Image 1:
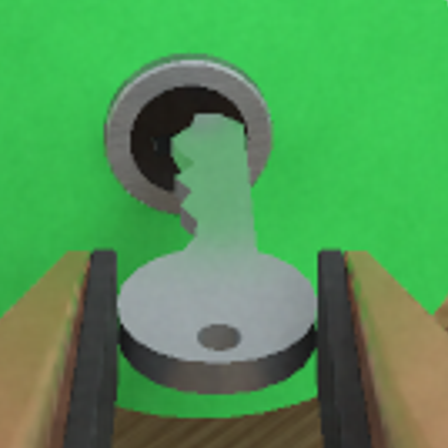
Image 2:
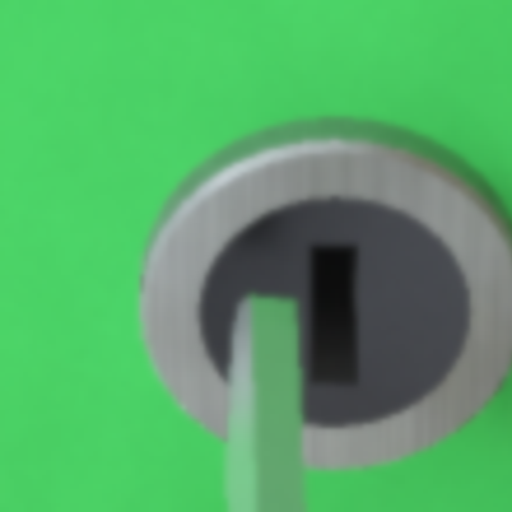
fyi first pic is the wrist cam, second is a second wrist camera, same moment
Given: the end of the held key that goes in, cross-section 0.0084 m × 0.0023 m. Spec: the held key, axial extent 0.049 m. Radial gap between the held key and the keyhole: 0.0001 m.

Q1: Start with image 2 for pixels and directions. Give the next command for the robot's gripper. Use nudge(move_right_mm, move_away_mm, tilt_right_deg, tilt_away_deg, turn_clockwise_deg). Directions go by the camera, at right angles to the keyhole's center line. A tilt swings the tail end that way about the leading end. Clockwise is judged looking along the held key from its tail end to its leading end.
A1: nudge(4.0, 2.7, -1, -3, -10)
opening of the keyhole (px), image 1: (189, 140)
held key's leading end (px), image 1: (206, 122)
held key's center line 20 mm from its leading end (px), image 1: (211, 209)
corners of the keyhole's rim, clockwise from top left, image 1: (151, 137), (222, 124), (226, 143), (155, 156)
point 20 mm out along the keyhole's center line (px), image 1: (199, 223)
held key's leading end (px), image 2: (257, 326)
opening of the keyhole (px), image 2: (334, 313)
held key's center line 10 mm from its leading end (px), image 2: (262, 467)
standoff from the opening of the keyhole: 4 mm
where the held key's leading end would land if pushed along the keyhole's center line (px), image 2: (257, 273)
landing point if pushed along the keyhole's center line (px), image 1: (204, 106)
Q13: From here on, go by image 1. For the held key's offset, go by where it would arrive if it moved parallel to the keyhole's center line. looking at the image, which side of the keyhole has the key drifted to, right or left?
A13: right
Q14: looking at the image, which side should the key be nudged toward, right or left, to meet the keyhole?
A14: left
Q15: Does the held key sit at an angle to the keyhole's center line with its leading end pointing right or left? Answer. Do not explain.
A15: right
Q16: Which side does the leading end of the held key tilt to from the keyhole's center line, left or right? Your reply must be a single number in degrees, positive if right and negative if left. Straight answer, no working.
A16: 3
